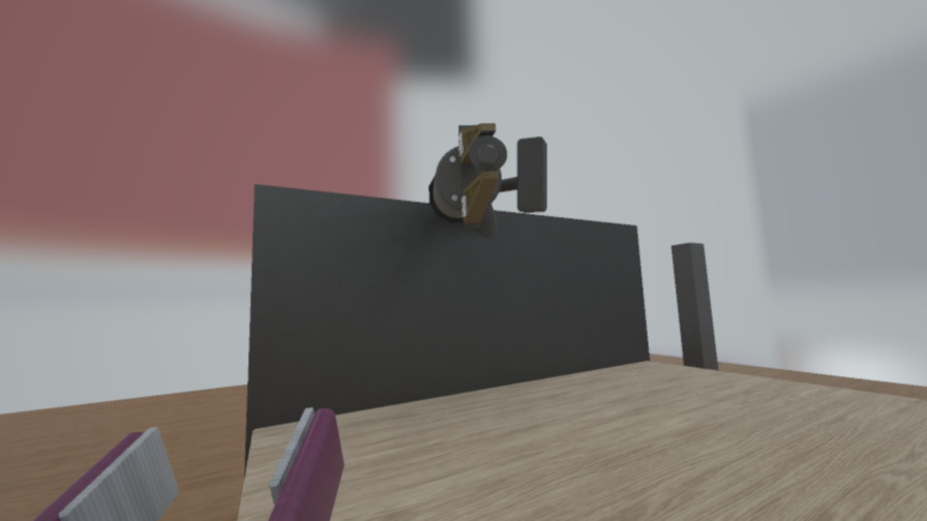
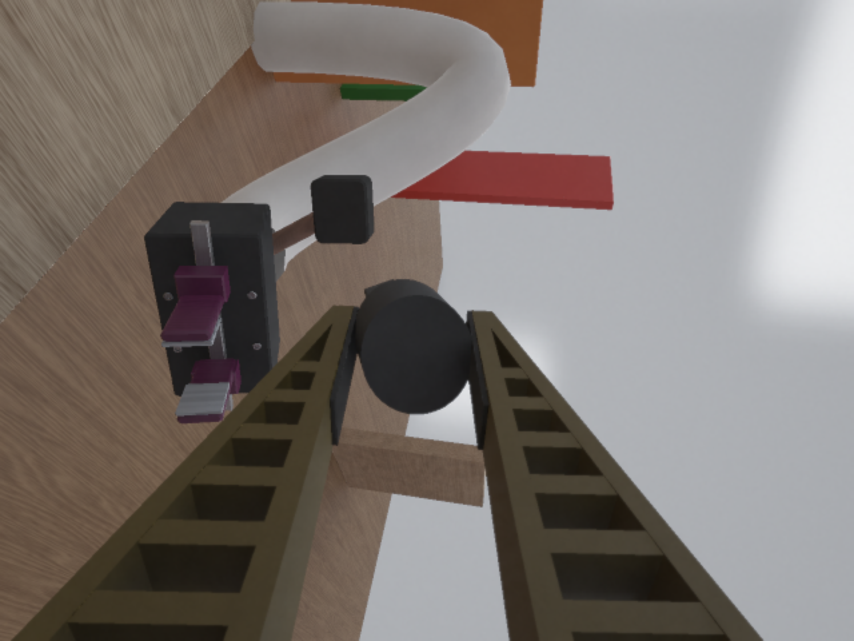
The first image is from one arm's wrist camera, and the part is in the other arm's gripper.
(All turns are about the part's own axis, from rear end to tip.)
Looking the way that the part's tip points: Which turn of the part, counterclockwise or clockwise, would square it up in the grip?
clockwise
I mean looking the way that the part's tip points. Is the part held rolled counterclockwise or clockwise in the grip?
counterclockwise
